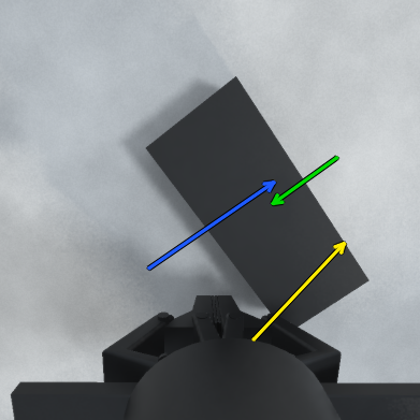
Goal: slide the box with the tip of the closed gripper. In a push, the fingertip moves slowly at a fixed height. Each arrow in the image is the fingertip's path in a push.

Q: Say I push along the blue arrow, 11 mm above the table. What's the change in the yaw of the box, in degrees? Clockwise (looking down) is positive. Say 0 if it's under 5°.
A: 38
